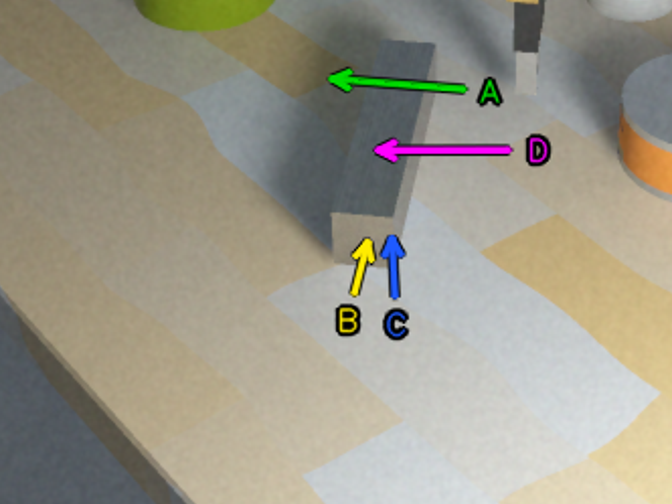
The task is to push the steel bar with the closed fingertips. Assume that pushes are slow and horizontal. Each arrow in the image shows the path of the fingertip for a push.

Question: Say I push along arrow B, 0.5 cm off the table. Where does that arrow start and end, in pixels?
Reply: From [354, 293] to [367, 242]

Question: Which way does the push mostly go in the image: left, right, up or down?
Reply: up

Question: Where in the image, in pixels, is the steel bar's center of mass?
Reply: [387, 147]

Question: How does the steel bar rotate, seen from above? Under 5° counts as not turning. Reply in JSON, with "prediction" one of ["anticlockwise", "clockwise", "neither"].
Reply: {"prediction": "neither"}
